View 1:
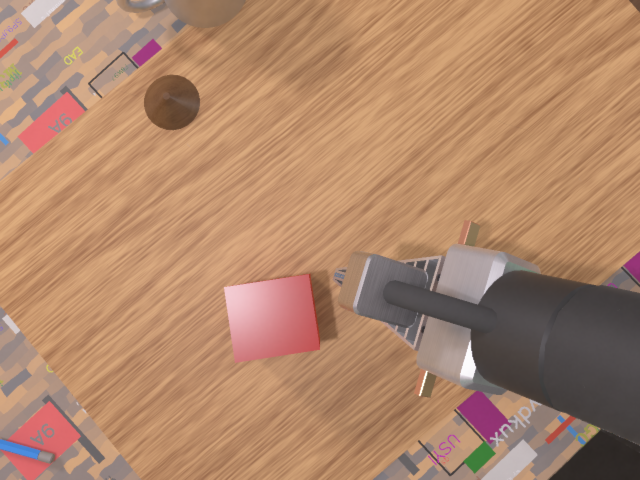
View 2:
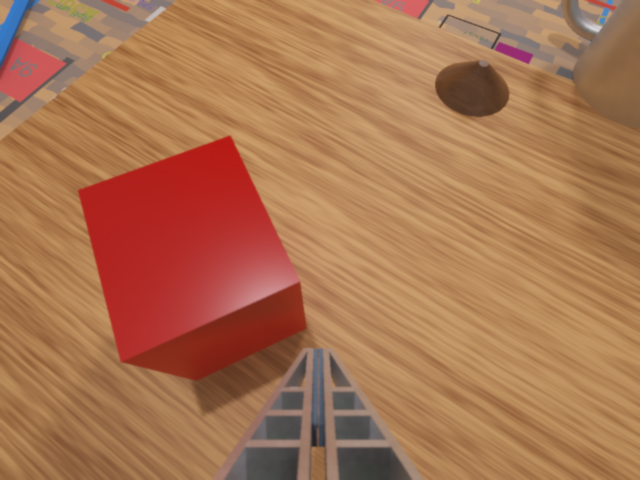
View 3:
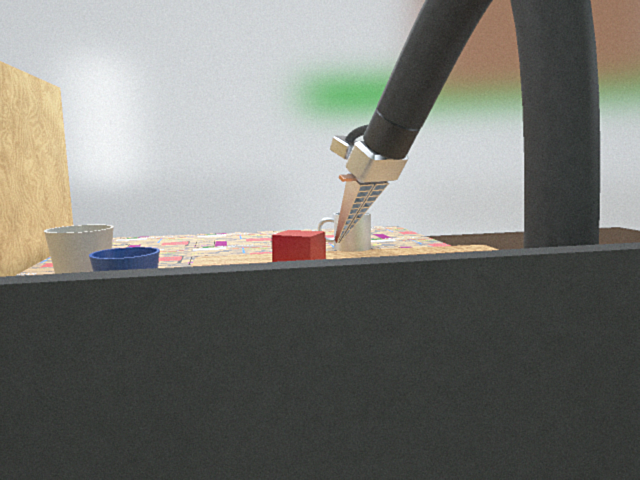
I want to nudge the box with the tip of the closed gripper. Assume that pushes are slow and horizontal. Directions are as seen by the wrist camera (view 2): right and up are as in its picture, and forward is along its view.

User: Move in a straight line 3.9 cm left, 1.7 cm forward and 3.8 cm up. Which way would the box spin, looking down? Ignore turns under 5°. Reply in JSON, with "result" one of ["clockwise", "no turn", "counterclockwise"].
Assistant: {"result": "counterclockwise"}

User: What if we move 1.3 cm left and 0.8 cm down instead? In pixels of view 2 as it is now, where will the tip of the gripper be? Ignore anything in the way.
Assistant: (279, 378)

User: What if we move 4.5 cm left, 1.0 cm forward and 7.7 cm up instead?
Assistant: (197, 142)
